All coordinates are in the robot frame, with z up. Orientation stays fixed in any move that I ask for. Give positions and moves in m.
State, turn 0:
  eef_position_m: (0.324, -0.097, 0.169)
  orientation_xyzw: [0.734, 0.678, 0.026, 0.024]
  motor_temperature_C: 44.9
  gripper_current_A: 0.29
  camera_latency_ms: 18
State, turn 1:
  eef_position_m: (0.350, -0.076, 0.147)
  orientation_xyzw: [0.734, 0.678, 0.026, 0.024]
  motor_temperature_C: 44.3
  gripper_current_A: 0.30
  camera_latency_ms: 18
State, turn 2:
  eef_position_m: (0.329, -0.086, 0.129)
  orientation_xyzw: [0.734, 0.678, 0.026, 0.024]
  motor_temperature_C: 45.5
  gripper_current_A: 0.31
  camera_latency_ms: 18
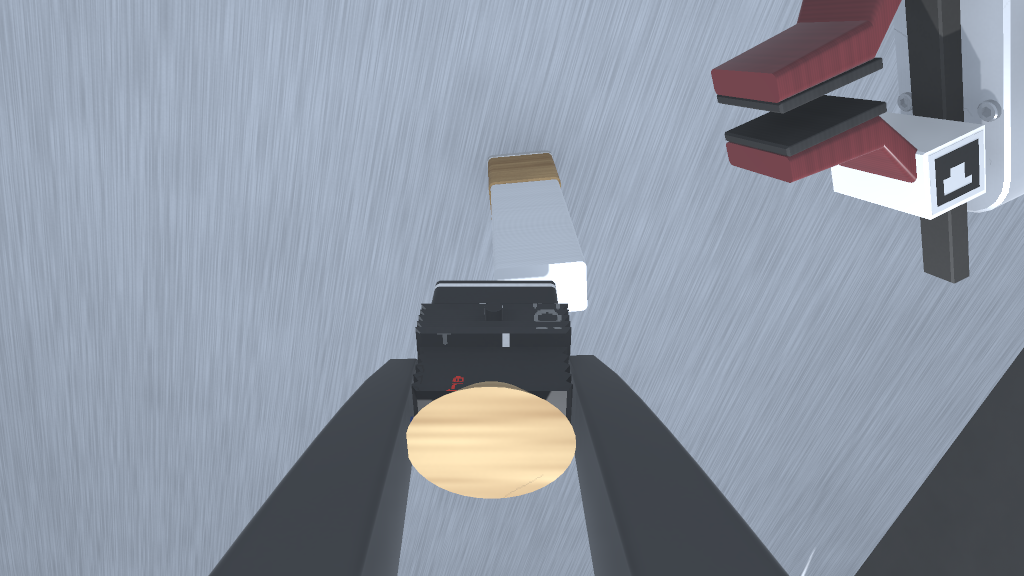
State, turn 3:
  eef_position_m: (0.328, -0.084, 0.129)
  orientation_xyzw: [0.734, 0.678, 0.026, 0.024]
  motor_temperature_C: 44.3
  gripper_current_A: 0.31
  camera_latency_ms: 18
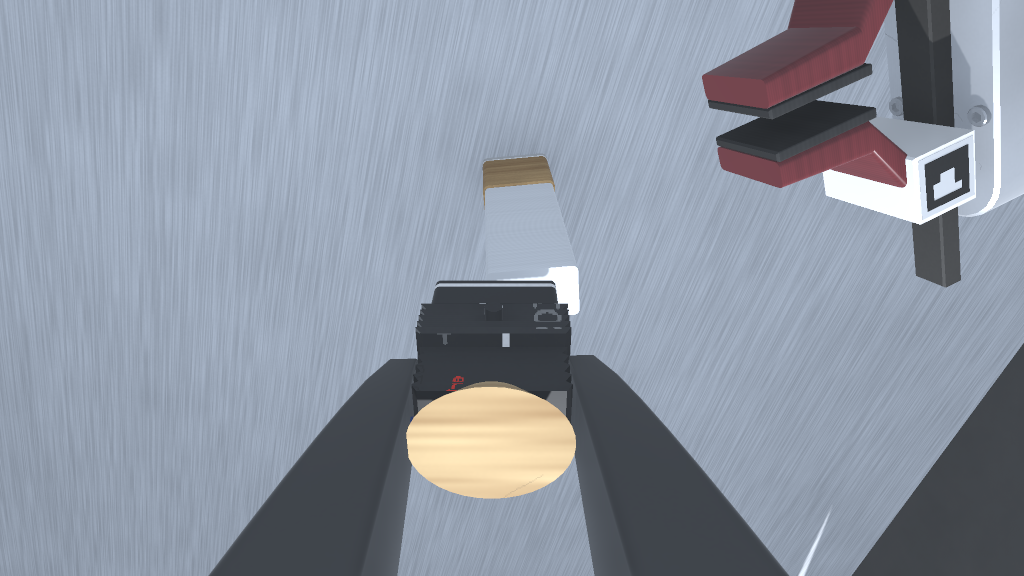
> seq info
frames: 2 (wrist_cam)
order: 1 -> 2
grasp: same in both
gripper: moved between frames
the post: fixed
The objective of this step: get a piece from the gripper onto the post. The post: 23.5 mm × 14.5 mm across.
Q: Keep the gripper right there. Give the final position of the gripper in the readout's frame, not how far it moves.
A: (0.328, -0.084, 0.129)
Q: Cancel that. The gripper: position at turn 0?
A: (0.324, -0.097, 0.169)
